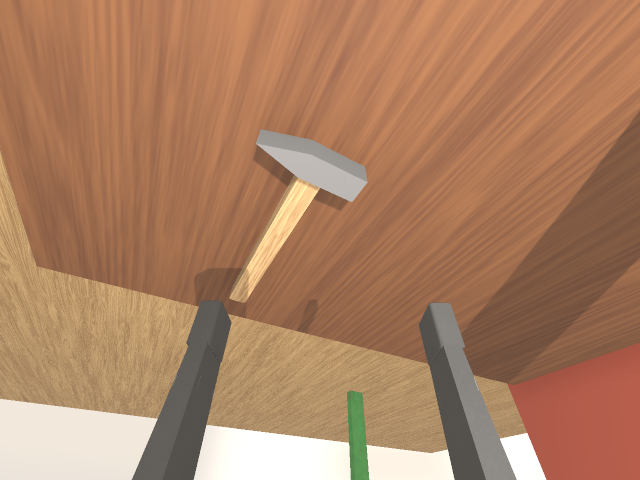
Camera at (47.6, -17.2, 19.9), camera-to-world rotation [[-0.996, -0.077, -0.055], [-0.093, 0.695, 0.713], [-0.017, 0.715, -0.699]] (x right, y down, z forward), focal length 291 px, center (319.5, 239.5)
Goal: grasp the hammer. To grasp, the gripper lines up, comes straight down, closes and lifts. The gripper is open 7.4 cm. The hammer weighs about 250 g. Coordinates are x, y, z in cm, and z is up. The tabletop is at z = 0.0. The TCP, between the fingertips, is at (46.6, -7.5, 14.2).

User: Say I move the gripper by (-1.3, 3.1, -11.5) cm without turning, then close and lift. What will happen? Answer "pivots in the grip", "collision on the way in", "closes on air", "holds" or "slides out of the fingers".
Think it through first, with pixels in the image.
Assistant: Open fingertips: (287, 195) and (388, 196)
Their height above the table: 2.7 cm
Way in: clear.
Between the pads: nothing. They close 0.6 cm short of it.
Answer: closes on air
